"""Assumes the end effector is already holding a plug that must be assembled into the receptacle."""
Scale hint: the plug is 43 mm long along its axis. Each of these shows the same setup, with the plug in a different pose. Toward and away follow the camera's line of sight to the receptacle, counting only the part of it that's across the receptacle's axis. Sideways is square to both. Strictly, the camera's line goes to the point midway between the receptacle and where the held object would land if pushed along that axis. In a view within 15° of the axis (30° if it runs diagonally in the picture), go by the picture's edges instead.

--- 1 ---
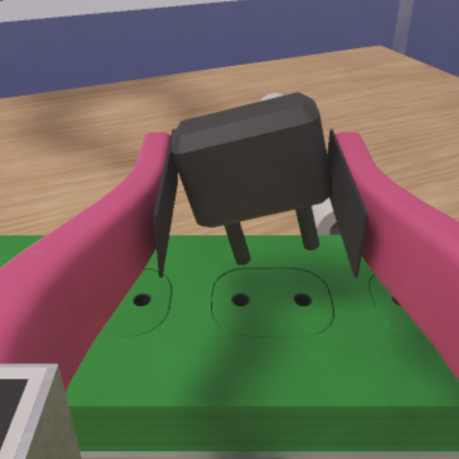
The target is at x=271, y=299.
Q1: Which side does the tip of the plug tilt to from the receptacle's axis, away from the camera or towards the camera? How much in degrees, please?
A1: 3 deg away

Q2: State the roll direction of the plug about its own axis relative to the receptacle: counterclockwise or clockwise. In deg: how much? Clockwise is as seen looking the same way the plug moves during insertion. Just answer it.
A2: 1 deg counterclockwise

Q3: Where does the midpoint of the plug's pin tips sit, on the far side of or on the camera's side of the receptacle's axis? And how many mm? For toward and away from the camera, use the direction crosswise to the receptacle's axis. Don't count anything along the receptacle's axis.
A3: 6.1 mm to the camera's side

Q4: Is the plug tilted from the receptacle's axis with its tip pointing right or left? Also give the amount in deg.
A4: 14 deg right

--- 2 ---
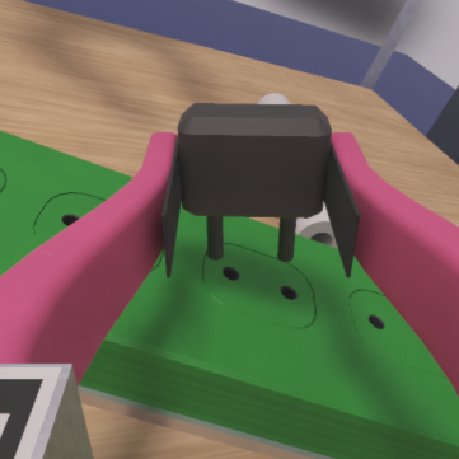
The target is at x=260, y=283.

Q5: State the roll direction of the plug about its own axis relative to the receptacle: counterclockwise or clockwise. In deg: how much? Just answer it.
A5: 1 deg counterclockwise

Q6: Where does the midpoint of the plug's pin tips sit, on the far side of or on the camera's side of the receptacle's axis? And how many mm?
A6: 10.9 mm to the camera's side

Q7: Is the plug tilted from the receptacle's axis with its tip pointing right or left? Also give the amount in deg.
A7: 20 deg right

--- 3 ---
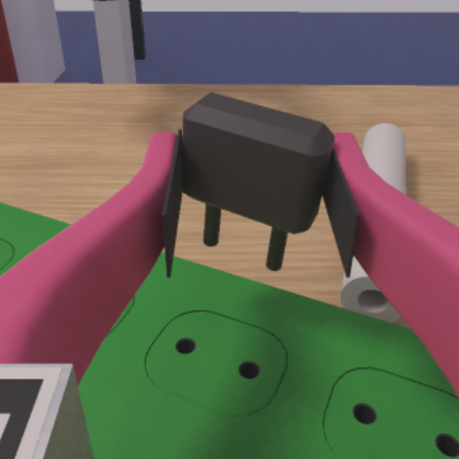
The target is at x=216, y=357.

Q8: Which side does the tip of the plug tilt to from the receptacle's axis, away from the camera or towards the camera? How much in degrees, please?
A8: 3 deg away

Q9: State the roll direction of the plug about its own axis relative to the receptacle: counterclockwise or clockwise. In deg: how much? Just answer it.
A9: 1 deg clockwise

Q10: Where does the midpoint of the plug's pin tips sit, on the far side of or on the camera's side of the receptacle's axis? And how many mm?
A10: 16.2 mm to the far side

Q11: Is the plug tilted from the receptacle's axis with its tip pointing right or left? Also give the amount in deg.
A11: 5 deg left

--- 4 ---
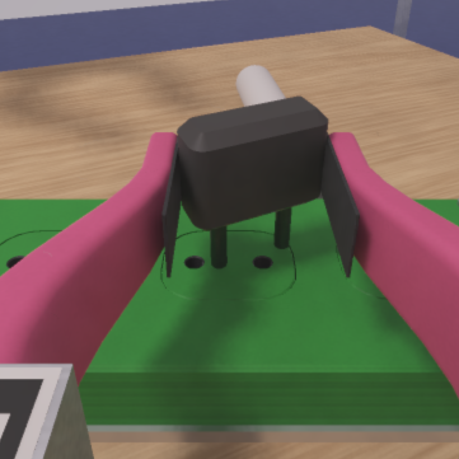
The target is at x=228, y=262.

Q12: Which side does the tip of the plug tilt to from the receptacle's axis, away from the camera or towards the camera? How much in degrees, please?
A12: 3 deg away

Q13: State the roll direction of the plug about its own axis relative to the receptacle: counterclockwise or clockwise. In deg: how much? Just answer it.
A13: 24 deg counterclockwise

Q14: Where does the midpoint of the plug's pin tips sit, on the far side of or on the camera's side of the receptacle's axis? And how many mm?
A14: 0.3 mm to the far side

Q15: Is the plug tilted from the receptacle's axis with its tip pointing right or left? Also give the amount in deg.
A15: 0 deg

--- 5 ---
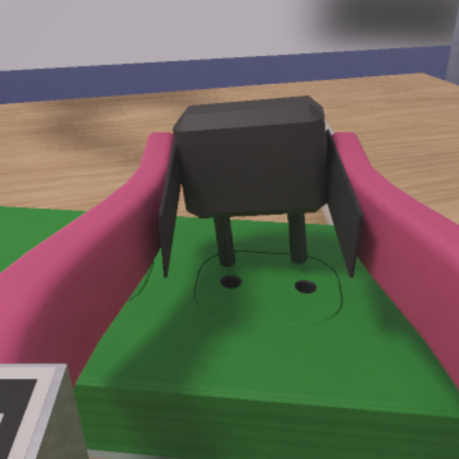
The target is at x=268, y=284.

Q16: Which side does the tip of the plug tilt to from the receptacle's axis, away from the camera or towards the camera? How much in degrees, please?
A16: 1 deg towards

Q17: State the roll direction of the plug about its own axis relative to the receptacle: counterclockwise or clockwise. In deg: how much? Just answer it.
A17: 1 deg clockwise

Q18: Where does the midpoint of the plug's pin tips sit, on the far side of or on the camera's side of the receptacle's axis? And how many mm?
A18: 6.8 mm to the far side

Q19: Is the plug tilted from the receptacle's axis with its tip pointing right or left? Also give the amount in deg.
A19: 7 deg right

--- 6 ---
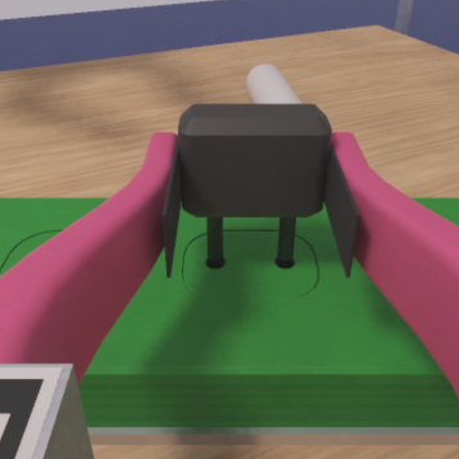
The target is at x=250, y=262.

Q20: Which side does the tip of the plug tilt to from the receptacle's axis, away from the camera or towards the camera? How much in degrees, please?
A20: 0 deg

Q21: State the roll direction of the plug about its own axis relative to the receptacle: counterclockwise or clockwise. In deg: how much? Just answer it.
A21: 0 deg

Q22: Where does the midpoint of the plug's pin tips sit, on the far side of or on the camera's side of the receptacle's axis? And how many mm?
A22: 0.0 mm

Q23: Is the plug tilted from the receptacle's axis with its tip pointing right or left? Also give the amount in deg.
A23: 0 deg

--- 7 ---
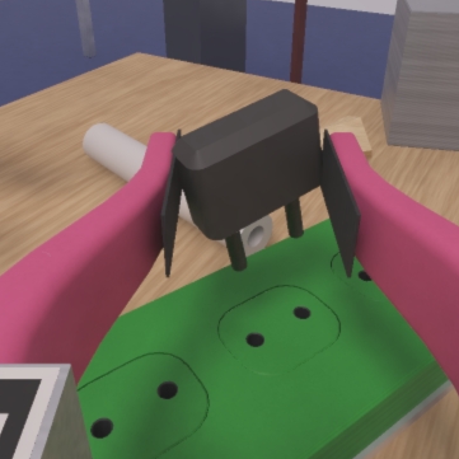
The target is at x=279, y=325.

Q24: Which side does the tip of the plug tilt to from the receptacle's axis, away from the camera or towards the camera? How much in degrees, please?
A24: 8 deg away

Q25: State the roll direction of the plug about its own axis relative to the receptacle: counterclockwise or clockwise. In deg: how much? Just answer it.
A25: 6 deg clockwise

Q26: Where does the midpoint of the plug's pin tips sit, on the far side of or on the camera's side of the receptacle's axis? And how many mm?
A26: 1.8 mm to the camera's side

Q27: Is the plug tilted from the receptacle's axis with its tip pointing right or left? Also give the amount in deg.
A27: 10 deg right

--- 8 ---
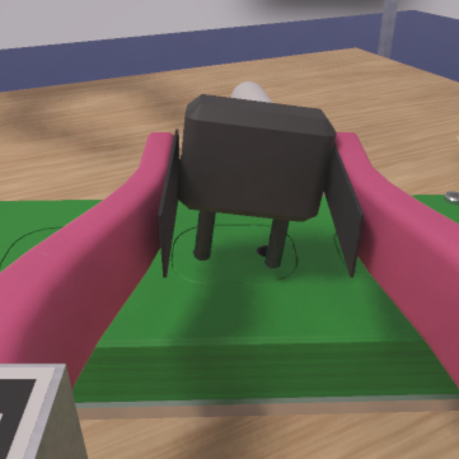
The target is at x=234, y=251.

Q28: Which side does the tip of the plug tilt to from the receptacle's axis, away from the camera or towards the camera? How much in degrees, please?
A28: 3 deg towards

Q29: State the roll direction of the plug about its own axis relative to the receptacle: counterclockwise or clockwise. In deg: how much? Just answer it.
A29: 2 deg clockwise

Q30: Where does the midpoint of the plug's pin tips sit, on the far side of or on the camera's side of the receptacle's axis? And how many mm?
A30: 13.8 mm to the camera's side

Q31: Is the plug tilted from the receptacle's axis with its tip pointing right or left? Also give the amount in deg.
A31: 7 deg left
